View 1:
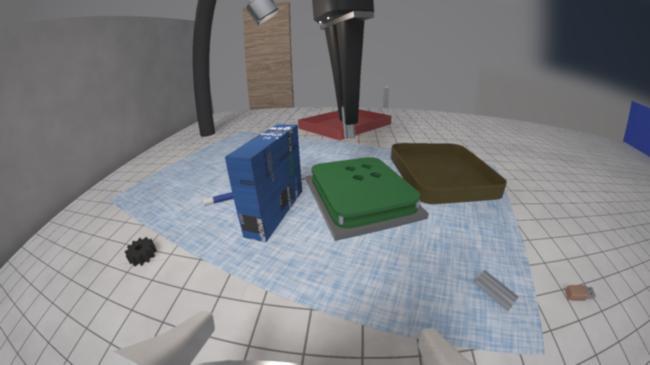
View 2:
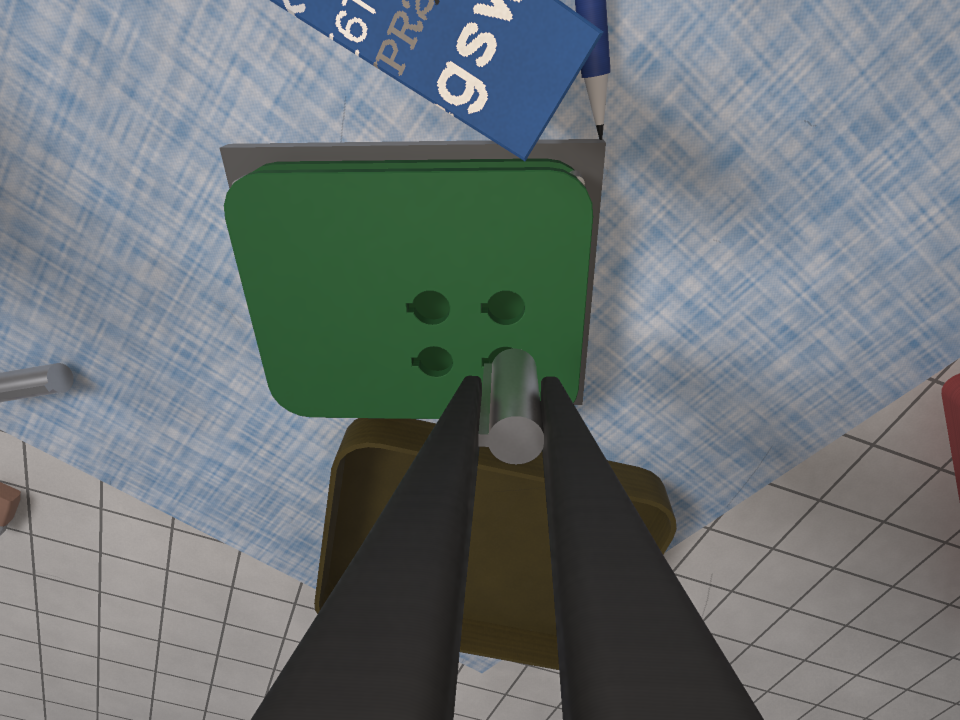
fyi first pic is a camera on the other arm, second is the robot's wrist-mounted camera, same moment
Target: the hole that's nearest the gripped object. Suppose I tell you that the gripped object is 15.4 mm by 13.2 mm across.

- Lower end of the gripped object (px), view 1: [350, 136]
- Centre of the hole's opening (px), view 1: [350, 168]
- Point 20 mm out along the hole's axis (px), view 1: [350, 153]
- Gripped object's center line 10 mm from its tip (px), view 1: [349, 129]
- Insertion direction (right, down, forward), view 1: [0.02, 0.88, 0.47]
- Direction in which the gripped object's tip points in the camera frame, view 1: [0.11, 0.87, 0.49]
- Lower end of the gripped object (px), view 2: [513, 369]
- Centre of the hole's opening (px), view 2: [505, 308]
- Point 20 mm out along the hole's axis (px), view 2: [505, 335]
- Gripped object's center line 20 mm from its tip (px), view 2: [514, 402]
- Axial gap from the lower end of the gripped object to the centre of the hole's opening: 41 mm
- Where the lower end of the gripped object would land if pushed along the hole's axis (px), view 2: [513, 308]
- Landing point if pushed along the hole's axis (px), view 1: [349, 167]
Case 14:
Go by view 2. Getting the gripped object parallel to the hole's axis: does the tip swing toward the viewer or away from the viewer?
Toward
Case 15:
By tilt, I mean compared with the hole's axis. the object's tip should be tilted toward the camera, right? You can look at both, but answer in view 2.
yes
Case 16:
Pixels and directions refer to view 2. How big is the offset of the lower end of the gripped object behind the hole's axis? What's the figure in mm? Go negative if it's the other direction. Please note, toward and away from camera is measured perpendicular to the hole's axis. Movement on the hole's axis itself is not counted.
0
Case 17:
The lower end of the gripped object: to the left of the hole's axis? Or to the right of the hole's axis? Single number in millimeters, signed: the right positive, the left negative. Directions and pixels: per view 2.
3
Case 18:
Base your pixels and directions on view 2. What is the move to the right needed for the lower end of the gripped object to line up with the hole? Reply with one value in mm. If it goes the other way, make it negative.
-3
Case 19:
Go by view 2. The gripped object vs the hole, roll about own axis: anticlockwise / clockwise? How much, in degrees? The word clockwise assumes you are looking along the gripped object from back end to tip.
0.0 degrees
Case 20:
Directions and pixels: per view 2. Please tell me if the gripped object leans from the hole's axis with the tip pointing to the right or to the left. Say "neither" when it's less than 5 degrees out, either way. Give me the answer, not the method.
neither
